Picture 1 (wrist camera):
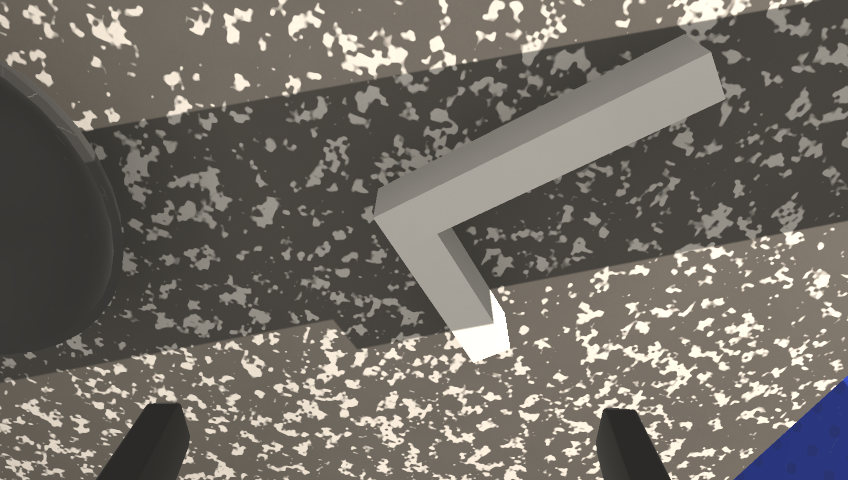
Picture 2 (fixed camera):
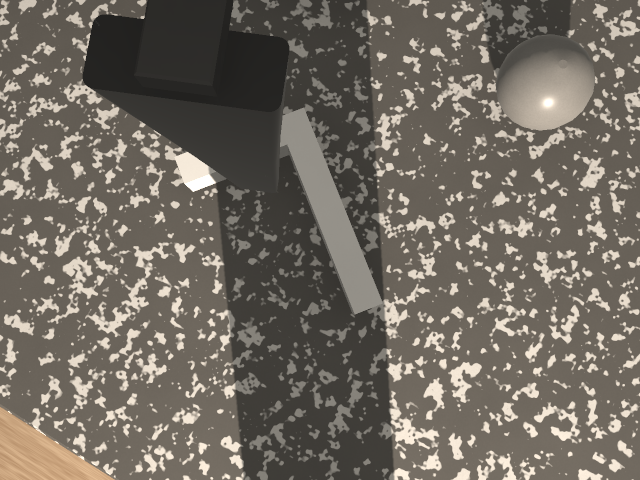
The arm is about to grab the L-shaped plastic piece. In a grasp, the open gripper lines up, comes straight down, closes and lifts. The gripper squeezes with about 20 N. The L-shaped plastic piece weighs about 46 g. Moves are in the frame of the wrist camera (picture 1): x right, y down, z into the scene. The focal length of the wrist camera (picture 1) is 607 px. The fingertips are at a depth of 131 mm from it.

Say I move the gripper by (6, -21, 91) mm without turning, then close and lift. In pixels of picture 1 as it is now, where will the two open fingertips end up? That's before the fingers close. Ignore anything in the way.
(298, 290) and (542, 293)

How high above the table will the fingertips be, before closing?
10 mm

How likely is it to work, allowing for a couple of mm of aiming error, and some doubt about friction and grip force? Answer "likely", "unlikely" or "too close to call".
likely
